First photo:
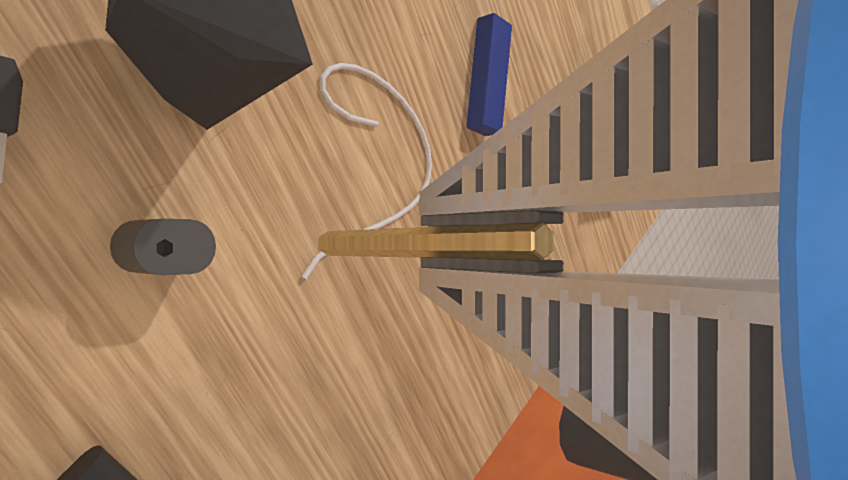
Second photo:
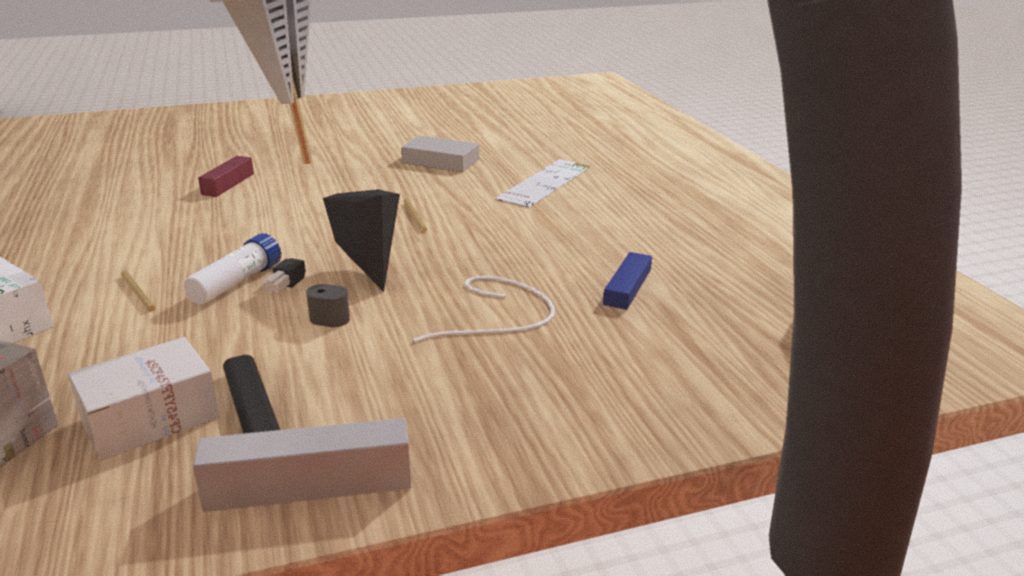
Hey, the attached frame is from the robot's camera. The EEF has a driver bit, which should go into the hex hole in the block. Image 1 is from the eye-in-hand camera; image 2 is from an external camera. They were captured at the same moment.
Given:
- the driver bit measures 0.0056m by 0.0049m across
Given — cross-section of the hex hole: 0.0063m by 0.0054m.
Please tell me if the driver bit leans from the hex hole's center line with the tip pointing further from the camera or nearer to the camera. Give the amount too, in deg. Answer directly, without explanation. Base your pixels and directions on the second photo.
nearer, 4°
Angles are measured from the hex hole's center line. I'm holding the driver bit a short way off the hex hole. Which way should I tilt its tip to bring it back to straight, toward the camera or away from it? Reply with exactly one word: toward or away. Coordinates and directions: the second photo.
away
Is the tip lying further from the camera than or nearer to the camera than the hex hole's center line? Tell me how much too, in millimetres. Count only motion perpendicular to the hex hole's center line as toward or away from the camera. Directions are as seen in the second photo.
further, 1.8 mm
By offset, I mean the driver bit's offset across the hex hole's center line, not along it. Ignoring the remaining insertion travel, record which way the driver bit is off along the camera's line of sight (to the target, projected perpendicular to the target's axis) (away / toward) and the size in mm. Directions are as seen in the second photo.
Away, 1.8 mm
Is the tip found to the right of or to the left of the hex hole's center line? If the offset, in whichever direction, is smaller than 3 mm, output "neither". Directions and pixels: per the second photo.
neither
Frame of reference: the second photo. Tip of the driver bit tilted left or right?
Right
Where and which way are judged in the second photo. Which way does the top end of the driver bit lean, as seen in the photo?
Left
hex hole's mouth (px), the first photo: (164, 248)
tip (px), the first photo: (327, 243)
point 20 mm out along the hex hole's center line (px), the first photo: (192, 248)
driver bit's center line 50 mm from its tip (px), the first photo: (477, 241)
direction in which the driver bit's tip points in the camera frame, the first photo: [-0.62, 0.01, 0.79]
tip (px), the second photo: (307, 163)
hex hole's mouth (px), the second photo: (320, 290)
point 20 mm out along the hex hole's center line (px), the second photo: (317, 263)
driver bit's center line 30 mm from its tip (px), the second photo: (296, 114)
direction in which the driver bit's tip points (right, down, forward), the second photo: [0.12, 0.89, 0.43]
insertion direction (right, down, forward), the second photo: [-0.01, 0.88, 0.47]
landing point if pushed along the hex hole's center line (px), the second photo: (321, 289)
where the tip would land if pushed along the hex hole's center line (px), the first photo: (164, 242)
